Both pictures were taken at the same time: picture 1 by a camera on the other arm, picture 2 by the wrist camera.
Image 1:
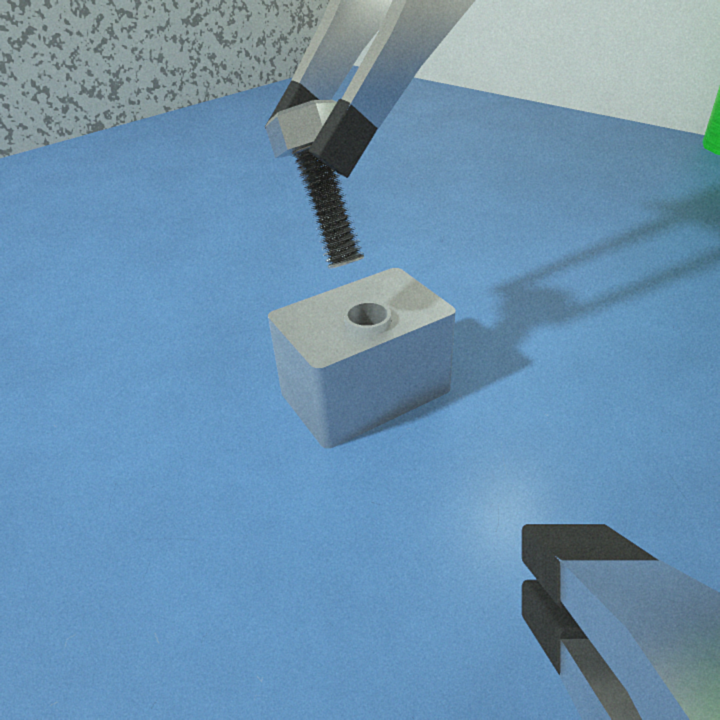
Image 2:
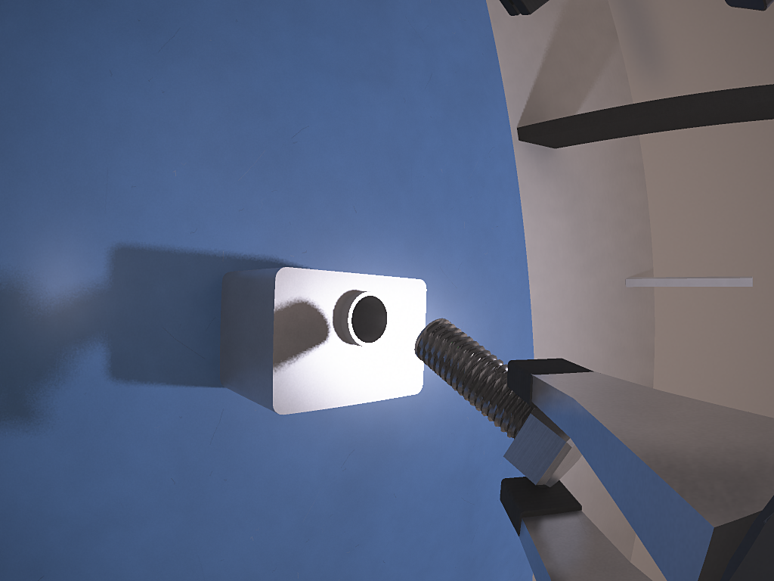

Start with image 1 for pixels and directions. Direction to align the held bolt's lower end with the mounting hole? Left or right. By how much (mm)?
Right, 9 mm
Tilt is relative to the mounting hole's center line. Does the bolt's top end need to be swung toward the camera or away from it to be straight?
The top end needs to be swung toward the camera.
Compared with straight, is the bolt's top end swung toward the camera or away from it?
The top end is swung away from the camera.
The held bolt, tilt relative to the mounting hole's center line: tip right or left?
Right
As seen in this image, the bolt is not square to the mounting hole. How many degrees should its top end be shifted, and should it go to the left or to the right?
13 degrees, to the right
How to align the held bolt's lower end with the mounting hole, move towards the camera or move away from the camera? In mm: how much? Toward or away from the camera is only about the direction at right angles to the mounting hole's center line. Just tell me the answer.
Towards, 2 mm
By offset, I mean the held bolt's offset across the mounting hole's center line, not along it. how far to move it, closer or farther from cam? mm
closer, 2 mm
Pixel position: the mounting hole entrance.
[367, 313]
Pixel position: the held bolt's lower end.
[346, 263]
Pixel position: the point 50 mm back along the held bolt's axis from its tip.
[315, 160]
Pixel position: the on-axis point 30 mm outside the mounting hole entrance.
[365, 263]
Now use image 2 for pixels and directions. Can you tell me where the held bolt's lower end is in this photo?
[432, 338]
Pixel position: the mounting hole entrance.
[370, 319]
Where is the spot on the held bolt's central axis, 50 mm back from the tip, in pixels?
[525, 413]
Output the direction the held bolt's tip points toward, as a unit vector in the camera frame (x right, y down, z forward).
[-0.60, -0.47, 0.65]
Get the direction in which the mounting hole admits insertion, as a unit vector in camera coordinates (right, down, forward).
[-0.69, 0.00, 0.72]
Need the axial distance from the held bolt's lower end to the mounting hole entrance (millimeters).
30 mm
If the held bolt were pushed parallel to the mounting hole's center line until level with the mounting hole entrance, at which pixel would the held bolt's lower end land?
[381, 332]
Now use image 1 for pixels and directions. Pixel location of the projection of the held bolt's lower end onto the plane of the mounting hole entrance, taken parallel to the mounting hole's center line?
[349, 313]
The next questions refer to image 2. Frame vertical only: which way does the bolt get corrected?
Toward the top
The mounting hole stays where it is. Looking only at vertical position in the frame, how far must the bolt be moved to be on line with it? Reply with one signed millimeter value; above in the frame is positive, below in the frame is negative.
+5 mm
